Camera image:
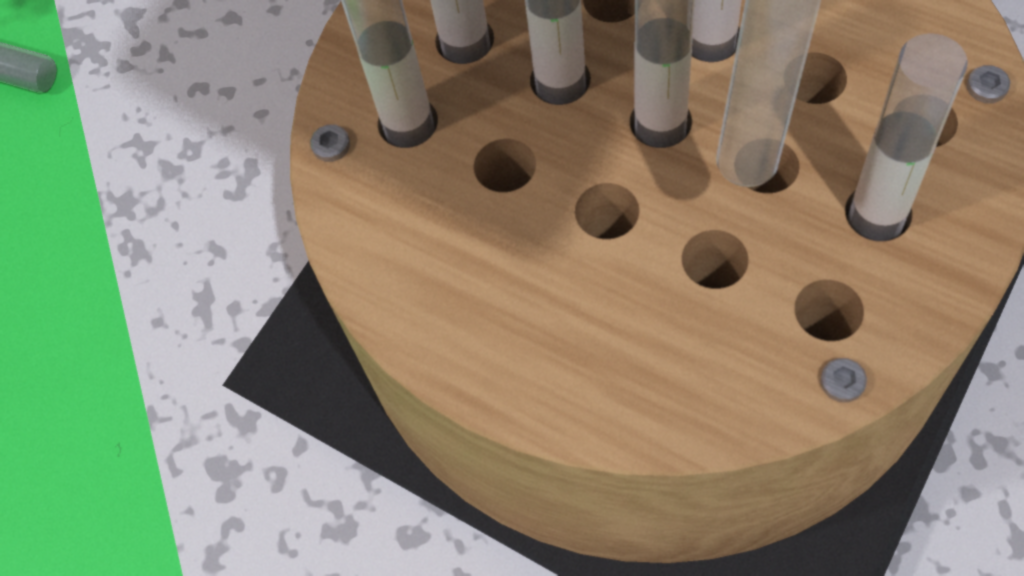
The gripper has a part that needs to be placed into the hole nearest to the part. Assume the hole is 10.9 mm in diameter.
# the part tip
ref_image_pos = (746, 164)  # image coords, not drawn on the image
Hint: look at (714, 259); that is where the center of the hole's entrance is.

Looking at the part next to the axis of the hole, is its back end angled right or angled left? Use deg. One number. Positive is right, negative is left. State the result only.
2
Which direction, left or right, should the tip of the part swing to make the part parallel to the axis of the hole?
right
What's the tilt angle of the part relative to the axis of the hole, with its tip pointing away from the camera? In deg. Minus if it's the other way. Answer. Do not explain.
-7
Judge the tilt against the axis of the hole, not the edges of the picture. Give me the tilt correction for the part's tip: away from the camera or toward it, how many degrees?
Away from the camera, 7°
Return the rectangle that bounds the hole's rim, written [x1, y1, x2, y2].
[681, 230, 748, 288]
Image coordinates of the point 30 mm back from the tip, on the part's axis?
(779, 18)
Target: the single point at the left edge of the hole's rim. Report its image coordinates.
(681, 254)
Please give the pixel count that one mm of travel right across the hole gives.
6.2
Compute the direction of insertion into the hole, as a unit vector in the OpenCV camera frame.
[0.09, 0.43, 0.90]
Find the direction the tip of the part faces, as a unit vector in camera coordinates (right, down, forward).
[0.02, 0.53, 0.85]
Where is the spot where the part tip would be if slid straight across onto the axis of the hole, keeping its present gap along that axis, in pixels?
(725, 177)
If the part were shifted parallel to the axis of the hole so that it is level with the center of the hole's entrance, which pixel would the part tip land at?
(733, 247)
